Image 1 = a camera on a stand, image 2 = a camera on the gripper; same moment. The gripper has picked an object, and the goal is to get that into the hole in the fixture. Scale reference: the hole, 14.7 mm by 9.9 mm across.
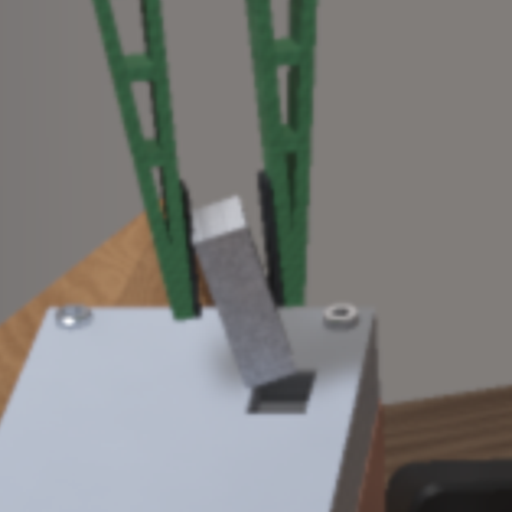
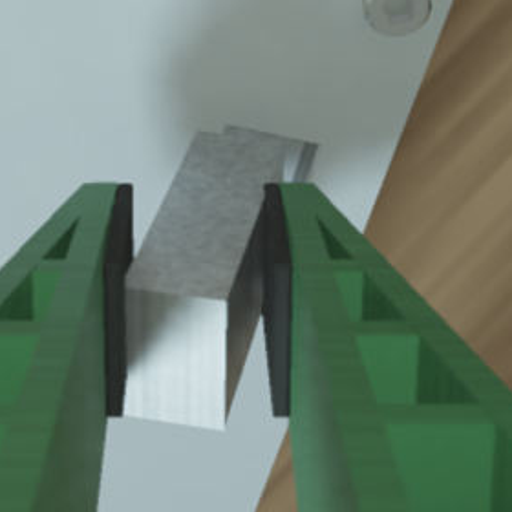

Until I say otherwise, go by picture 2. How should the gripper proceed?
Swing the object's back end 13 deg right and 5 deg away from the camera, pivoting on its tip. Twist it 14 deg clockwise, as seen from its back end. Move the object 1.7 mm right and 2.9 mm away from the camera. Then slide it straight in.
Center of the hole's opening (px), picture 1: (281, 392)
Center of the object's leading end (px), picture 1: (267, 364)
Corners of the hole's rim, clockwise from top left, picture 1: (258, 371), (315, 371), (305, 413), (246, 413)
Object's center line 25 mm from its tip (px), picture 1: (222, 236)
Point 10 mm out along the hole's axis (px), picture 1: (277, 340)
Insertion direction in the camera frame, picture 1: [0.02, 0.91, 0.42]
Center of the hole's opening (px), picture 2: (255, 193)
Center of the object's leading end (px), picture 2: (239, 194)
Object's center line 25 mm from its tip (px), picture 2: (182, 337)
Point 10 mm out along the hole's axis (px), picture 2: (259, 249)
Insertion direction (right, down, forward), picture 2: [-0.01, -0.53, 0.85]
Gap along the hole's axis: 4.2 mm
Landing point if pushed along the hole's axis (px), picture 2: (237, 172)
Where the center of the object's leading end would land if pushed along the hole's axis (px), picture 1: (268, 385)
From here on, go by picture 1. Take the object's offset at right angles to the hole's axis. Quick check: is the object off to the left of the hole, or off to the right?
It's off to the left.
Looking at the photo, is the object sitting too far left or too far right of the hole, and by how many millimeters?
Too far left, 2.1 mm
